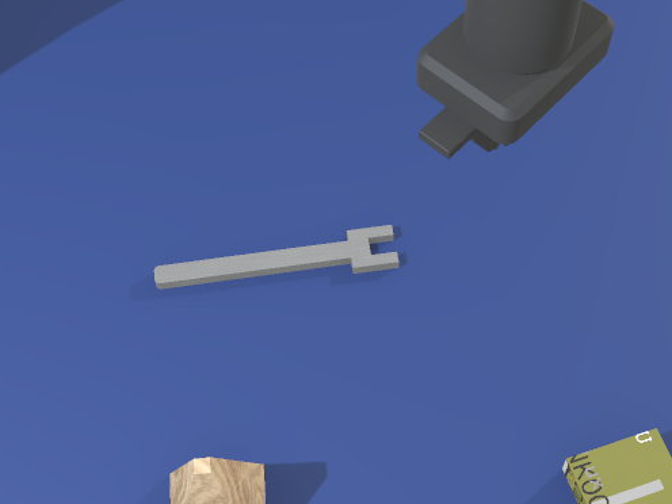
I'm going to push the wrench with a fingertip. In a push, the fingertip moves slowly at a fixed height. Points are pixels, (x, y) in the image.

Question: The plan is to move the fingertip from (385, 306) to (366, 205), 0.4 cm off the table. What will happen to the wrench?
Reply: It slides, and turns counterclockwise by about 35° (seen from above).
